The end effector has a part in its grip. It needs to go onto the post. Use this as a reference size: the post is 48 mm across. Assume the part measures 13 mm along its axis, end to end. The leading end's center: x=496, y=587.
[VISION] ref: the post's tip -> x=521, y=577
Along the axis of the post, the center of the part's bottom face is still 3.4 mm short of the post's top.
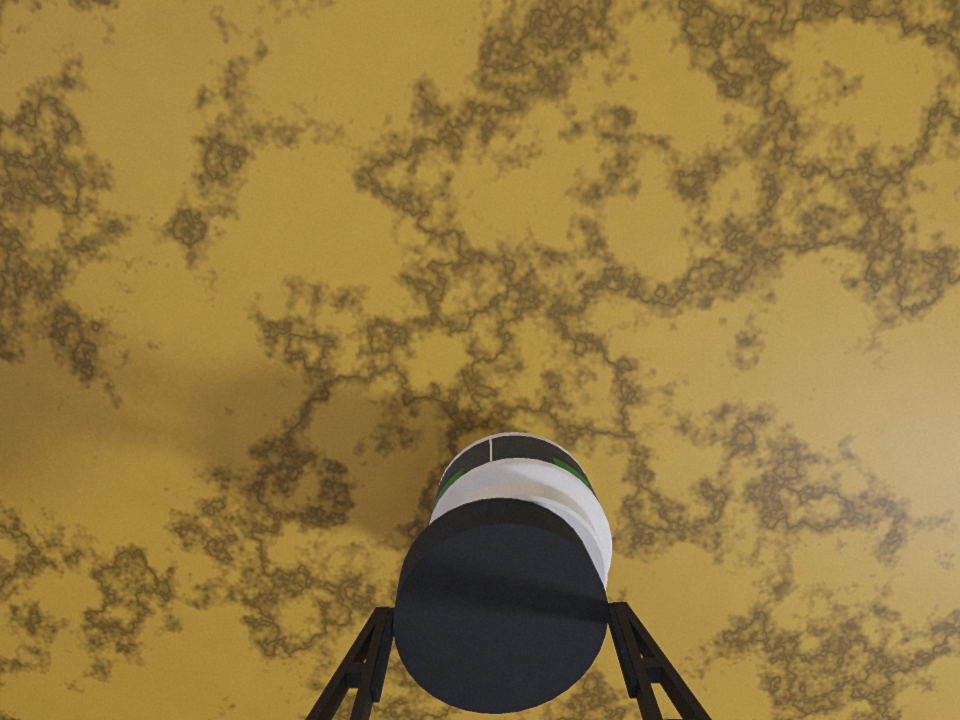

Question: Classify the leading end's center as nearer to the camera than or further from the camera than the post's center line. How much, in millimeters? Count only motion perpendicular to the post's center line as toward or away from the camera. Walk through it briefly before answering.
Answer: Leading end at x=496, y=587, post at x=521, y=577
Gap along the axis ≈ 3.4 mm
Pushed straight on, it lands at x=496, y=579
Its miss has a component of 0.3 px further from the camera
Scale that way ≈ 3.29 px/mm
Offset = 0.3 / 3.29 = 0.1 mm
Answer: Further, 0.1 mm
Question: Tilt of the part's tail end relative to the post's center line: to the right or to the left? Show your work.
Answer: Leading end at x=496, y=587
10 mm back along its center line: x=500, y=613
If it were straight, that would be at x=497, y=612
The difference has a component of 3.2 px to the right
At about 4.0 px/mm, that's 3.2 / 4.0 = 0.8 mm
Its tail end leans asin(0.8 / 10) = 5° that way, so its leading end points to the left
Answer: Right
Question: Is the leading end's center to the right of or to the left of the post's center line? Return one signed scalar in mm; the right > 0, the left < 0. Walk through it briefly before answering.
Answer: Leading end at x=496, y=587, post at x=521, y=577
Gap along the axis ≈ 3.4 mm
Pushed straight on, it lands at x=496, y=579
Its miss has a component of 24.9 px to the left
Scale that way ≈ 3.61 px/mm
Offset = 24.9 / 3.61 = 6.9 mm
Answer: -6.9
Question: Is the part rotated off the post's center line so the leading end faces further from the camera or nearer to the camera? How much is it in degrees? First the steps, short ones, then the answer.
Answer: Leading end at x=496, y=587
10 mm back along its center line: x=500, y=613
If it were straight, that would be at x=497, y=612
The difference has a component of 1.2 px further from the camera
At about 3.61 px/mm, that's 1.2 / 3.61 = 0.3 mm
Its tail end leans asin(0.3 / 10) = 2° that way, so its leading end points nearer to the camera
Answer: Nearer, 2 degrees
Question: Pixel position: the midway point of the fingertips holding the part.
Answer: x=500, y=611
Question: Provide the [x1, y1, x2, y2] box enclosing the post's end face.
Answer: [438, 500, 604, 651]
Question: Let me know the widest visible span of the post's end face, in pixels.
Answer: 166 px
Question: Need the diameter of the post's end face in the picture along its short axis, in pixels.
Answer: 150 px
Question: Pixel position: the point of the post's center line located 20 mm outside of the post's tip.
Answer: x=527, y=629
